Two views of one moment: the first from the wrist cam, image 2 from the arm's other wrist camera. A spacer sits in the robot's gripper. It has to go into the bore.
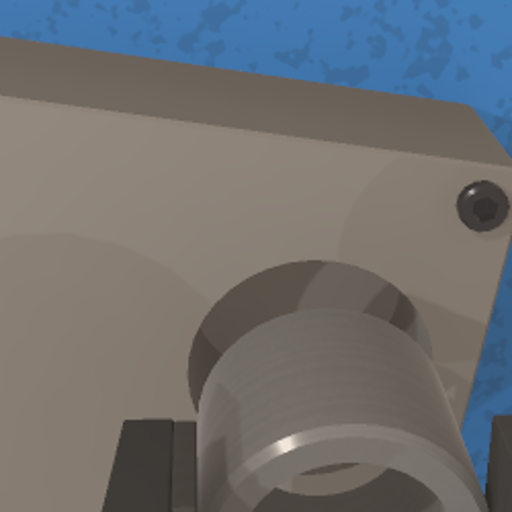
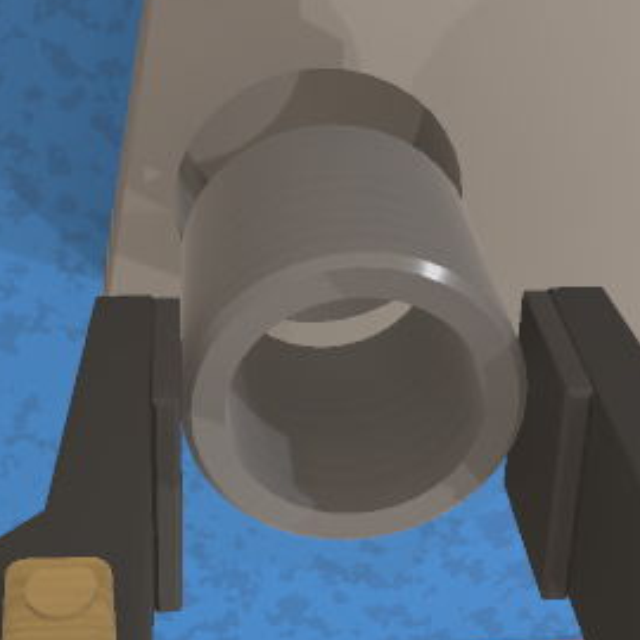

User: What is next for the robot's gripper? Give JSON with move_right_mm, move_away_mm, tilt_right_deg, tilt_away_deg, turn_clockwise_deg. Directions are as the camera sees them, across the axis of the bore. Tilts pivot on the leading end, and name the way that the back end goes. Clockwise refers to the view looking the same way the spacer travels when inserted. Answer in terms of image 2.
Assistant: {"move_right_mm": 0.3, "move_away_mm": -0.1, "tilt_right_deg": 0, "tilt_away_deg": 0, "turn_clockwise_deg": 0}
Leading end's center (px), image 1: [321, 418]
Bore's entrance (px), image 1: [310, 371]
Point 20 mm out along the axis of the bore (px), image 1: [326, 457]
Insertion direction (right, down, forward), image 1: [-0.06, -0.35, 0.94]
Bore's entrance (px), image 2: [318, 200]
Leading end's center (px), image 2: [326, 255]
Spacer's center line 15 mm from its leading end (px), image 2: [342, 337]
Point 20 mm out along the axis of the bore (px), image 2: [336, 296]
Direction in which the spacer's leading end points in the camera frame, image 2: [-0.05, -0.35, 0.93]
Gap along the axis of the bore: 11.8 mm
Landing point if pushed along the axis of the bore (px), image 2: [316, 201]
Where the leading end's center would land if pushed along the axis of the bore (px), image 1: [312, 370]
